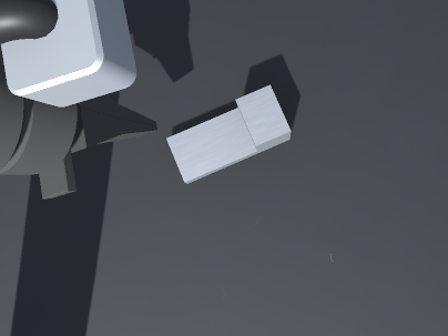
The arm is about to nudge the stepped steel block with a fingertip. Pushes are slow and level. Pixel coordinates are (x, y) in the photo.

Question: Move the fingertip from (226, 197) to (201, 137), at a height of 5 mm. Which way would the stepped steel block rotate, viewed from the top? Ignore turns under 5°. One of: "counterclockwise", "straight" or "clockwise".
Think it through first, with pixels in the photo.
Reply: In the photo, it goes mostly up.
The center of mass is at (241, 131).
The push's line passes left of the center of mass.
Pushing up, left of the center of mass, turns it clockwise.
Answer: clockwise
